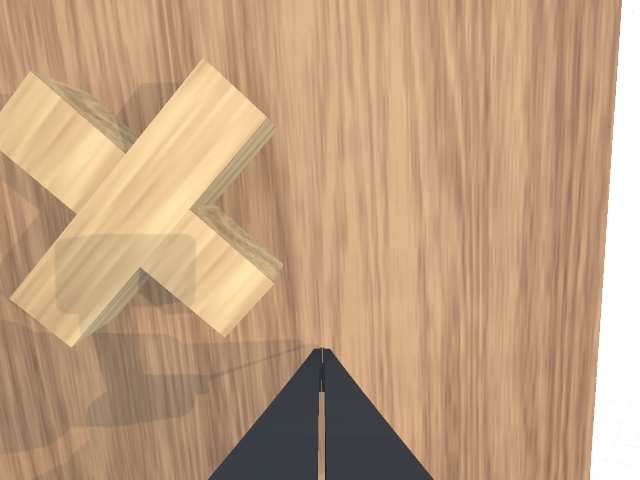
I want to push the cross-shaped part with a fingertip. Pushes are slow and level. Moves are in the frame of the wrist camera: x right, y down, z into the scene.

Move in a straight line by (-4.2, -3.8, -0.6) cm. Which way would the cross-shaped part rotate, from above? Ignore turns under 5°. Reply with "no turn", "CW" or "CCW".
no turn
